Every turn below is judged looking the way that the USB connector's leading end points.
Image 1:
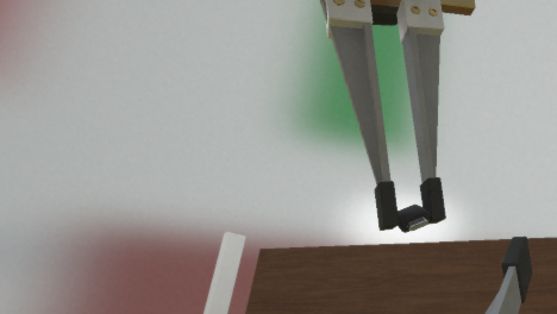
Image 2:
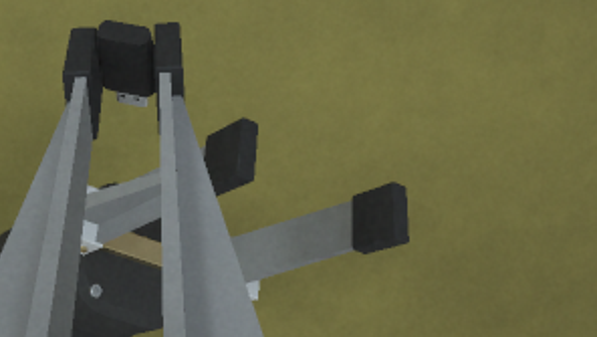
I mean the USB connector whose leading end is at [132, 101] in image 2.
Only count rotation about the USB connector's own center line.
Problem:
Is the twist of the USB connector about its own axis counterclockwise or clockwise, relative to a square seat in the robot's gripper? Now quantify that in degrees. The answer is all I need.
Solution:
Clockwise, 17°
